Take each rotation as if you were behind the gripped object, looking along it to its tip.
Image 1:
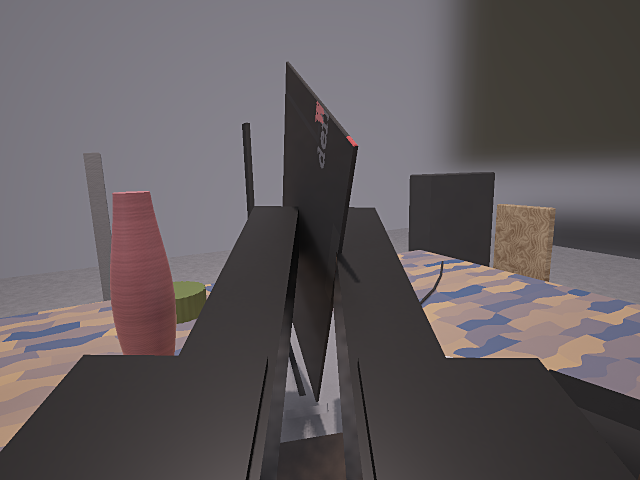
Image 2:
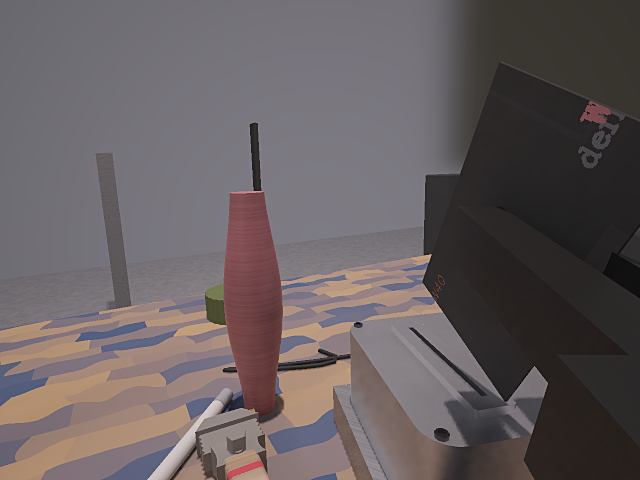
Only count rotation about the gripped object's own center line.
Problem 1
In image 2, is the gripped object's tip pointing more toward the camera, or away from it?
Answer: Away
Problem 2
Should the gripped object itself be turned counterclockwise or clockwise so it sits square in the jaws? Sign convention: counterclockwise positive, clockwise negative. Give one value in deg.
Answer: -16
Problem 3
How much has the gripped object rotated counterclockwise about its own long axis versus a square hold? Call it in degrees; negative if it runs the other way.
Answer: 16
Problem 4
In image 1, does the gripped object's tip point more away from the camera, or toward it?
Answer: Away
